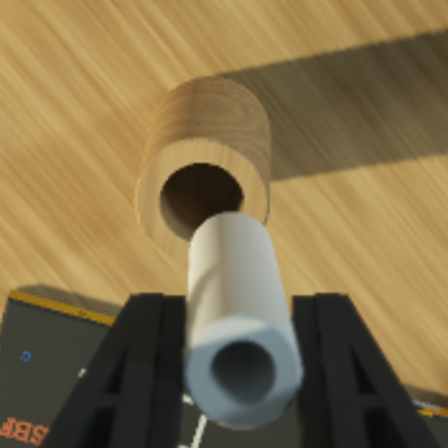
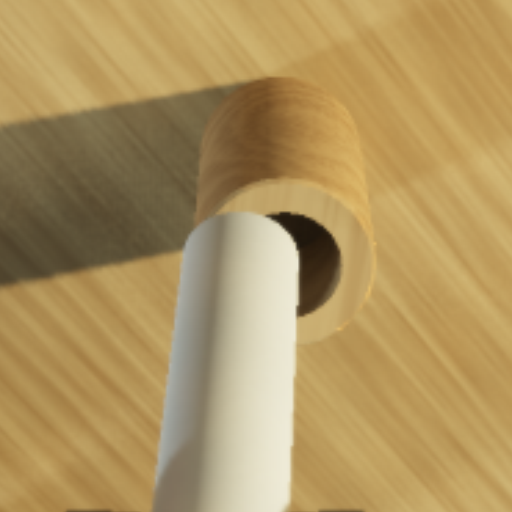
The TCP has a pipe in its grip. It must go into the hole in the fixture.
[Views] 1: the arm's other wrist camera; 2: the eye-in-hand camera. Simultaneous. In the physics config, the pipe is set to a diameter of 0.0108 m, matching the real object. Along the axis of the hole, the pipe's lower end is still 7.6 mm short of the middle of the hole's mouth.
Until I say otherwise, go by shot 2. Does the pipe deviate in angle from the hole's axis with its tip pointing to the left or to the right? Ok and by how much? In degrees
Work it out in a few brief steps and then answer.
Tip at [240, 260]
30 mm back along its center line: [223, 474]
If it were straight, that would be at [237, 415]
The difference has a component of 15.6 px to the left
At about 12.57 px/mm, that's 15.6 / 12.57 = 1.2 mm
Its rear end leans asin(1.2 / 30) = 2° that way, so its tip points to the right
Answer: right, 2°
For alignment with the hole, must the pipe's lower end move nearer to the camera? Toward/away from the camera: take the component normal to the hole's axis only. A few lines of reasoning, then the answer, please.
Shot 2: tip at [240, 260], hole at [284, 266]
Shot 1: tip at [231, 253], hole at [201, 203]
Let g be the gap along the axis, d the offset away from shot 2's camera, and s the offset to the right in shot 2
s ≈ -4.2 mm
In shot 2 it looks -0.7 mm out along the axis: 0.41 g + 0.91 d + 0.03 s = -0.7
In shot 1 it looks 5.9 mm out along the axis: 0.34 g - 0.93 d + 0.12 s = 5.9
Solving: g = 7.7 mm, d = -4.1 mm
Answer: no
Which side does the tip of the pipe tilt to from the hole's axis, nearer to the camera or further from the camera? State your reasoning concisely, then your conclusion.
If it were straight, the pipe would be seen about 24° from end-on
It's seen about 35° from end-on
Its rear end leans 35 - 24 = 11° further from the camera, so its tip points nearer to the camera
Answer: nearer
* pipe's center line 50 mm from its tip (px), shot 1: [240, 345]
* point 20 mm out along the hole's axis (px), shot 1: [194, 259]
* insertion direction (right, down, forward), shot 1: [0.02, -0.31, 0.95]
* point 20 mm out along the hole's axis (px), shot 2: [287, 359]
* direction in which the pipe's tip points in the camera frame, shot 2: [0.02, -0.69, 0.73]
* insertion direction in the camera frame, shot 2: [-0.02, -0.54, 0.84]
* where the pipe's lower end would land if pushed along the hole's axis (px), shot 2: [241, 228]
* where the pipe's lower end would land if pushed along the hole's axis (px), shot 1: [233, 232]
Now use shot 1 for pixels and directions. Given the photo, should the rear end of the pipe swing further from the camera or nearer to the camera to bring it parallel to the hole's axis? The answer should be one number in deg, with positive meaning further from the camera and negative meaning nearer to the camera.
11
